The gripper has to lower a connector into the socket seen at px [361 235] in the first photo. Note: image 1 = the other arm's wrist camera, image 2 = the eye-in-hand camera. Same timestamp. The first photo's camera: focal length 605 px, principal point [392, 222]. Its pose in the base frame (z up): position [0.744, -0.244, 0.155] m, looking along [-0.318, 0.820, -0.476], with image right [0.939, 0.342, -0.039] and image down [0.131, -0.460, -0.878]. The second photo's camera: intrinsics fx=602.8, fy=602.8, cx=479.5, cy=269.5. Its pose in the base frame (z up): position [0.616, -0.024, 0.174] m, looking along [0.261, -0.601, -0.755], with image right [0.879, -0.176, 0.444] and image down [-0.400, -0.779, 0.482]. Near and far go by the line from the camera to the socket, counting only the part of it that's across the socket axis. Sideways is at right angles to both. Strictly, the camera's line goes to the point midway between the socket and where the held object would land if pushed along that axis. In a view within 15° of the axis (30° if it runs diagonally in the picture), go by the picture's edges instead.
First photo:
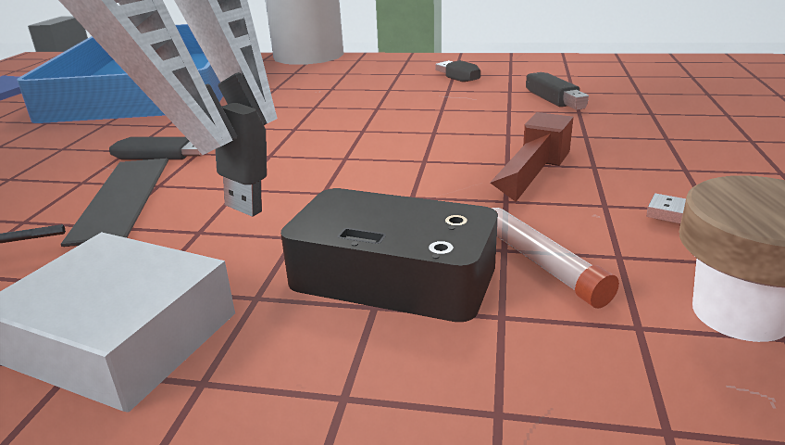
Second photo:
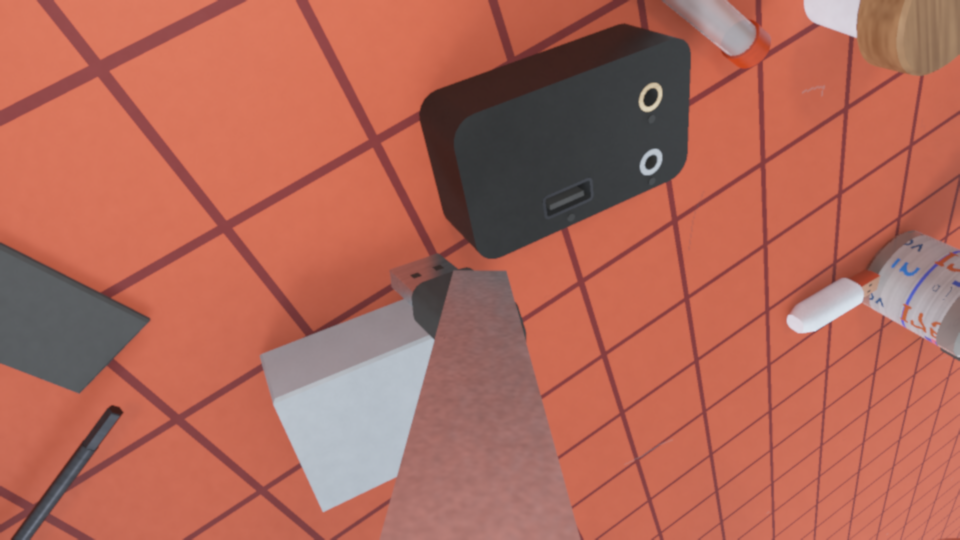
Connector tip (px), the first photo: [243, 208]
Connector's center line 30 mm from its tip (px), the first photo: [239, 119]
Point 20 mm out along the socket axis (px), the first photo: [357, 173]
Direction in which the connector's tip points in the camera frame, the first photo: [-0.09, 0.86, 0.50]
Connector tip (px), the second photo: [415, 269]
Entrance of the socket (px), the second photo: [568, 198]
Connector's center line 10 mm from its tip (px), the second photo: [438, 289]
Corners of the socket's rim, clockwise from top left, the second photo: [545, 199], [589, 179], [591, 197], [547, 217]
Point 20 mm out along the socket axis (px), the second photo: [620, 235]
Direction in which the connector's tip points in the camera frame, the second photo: [-0.55, -0.42, 0.72]
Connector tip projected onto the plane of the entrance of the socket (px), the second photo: [410, 263]
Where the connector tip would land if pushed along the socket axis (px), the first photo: [244, 216]

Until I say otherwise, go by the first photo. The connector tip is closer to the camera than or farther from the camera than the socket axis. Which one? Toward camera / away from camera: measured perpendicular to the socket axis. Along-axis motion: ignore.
Farther

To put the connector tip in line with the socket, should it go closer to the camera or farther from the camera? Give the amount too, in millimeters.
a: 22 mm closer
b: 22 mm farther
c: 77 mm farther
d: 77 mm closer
a

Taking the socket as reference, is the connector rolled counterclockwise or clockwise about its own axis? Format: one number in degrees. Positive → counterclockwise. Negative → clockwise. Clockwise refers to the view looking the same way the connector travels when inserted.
-10.8

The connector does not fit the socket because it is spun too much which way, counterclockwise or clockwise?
clockwise

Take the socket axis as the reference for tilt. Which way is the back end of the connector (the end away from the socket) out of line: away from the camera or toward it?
Toward it

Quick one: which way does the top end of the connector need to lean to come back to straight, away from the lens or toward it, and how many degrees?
Away from the lens, 3.3°

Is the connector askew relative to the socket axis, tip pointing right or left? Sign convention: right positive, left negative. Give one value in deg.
-6.8

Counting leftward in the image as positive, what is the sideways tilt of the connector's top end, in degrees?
-6.8°

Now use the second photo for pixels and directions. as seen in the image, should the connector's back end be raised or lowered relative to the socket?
it should be lowered.

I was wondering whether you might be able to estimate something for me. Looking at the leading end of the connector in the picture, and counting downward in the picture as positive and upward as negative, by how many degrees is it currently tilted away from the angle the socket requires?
+6.9°
